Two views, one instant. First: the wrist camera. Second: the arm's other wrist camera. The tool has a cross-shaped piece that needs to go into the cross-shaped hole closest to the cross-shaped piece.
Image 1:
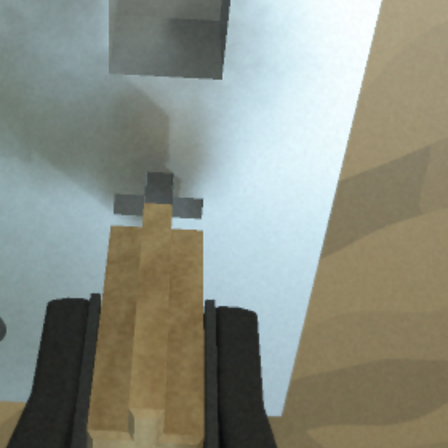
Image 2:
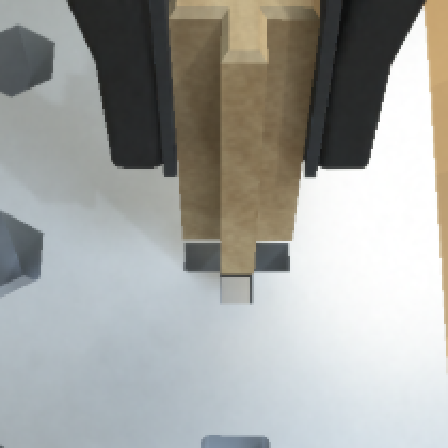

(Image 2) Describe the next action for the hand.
It's lined up and straight, so guide it straight in.
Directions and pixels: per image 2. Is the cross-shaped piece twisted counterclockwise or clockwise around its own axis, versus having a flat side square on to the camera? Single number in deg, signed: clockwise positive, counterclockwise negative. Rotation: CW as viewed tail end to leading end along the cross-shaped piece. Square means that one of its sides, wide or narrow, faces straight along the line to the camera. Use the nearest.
-1.1
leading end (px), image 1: x=156, y=234
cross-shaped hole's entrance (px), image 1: x=158, y=206
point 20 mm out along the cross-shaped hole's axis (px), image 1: x=153, y=289
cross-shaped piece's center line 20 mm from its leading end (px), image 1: x=151, y=323
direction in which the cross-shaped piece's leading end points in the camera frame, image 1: [0.04, -0.65, 0.76]
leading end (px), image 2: x=237, y=229
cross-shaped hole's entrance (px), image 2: x=236, y=257
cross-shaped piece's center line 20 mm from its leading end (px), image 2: x=240, y=136
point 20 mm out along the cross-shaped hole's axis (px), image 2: x=239, y=173
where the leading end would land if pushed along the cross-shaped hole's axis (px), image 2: x=236, y=257
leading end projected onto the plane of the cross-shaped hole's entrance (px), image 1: x=158, y=206
